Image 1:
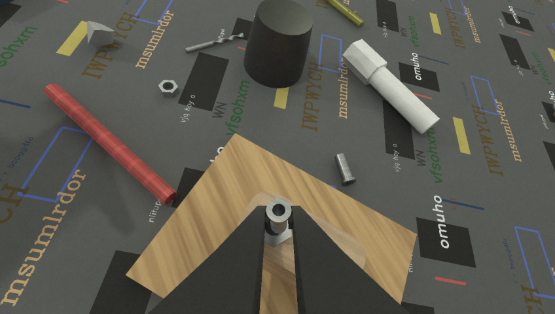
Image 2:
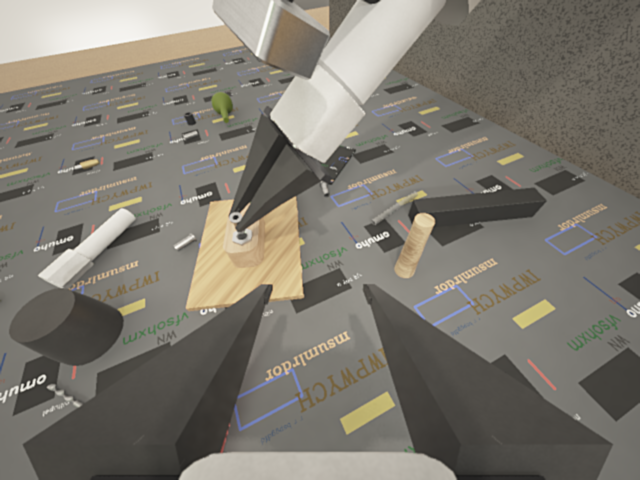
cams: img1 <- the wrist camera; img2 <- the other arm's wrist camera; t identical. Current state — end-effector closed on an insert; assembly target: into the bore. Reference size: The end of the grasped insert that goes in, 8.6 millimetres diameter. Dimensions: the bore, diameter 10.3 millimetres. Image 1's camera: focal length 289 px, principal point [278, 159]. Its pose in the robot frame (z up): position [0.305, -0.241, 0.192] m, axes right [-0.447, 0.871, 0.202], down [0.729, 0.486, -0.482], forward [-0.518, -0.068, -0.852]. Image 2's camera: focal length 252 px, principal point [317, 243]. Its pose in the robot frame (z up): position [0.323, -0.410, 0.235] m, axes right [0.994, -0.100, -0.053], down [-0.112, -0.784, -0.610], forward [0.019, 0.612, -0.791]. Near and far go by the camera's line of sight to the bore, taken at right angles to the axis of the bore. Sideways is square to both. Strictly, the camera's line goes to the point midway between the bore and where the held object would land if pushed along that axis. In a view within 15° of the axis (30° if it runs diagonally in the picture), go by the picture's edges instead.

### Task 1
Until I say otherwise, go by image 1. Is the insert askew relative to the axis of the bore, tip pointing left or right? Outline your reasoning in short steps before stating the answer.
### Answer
Tip at [278, 225]
20 mm back along its center line: [278, 212]
If it were straight, that would be at [287, 213]
The difference has a component of 8.5 px left
At about 2.09 px/mm, that's 8.5 / 2.09 = 4.1 mm
Its top leans asin(4.1 / 20) = 12° that way, so its tip points right
Answer: right
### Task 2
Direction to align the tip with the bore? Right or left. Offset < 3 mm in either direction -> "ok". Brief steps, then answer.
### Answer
Tip at [278, 225], bore at [273, 226]
Gap along the axis ≈ 6.0 mm
Pushed straight in, it lands at [276, 228]
Its miss has a component of 2.6 px right
Scale that way ≈ 1.8 px/mm
Offset = 2.6 / 1.8 = 1.4 mm
Answer: ok
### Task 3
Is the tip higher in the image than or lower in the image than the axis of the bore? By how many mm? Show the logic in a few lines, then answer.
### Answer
Tip at [278, 225], bore at [273, 226]
Gap along the axis ≈ 6.0 mm
Pushed straight in, it lands at [276, 228]
Its miss has a component of 2.4 px down in the image
Scale that way ≈ 1.8 px/mm
Offset = 2.4 / 1.8 = 1.3 mm
Answer: 1.3 mm lower
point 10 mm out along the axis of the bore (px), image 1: [277, 220]
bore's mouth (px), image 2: [242, 235]
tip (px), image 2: [241, 230]
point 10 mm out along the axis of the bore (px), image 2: [239, 229]
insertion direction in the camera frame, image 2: [0.05, 0.61, 0.79]
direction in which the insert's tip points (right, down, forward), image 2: [-0.05, 0.46, 0.88]
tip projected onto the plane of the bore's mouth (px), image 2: [242, 234]
